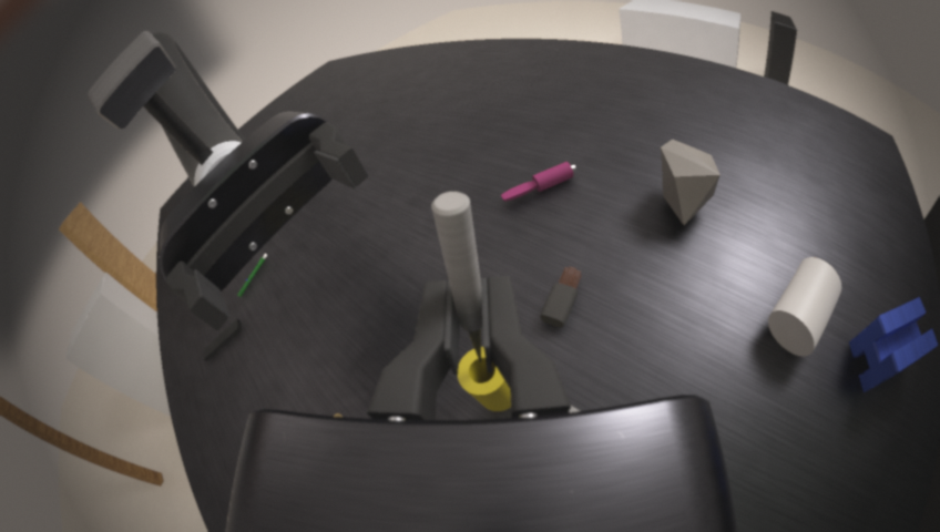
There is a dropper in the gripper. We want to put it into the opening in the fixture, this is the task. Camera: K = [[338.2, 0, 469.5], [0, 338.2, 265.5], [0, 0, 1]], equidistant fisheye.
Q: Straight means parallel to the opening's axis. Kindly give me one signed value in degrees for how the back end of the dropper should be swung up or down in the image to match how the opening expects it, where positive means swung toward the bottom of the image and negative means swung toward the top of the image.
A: +6°
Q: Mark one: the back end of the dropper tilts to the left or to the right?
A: right
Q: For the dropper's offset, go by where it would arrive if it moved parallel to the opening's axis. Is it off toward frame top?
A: Yes
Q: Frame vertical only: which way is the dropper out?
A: Toward the top
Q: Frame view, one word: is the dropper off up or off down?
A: up
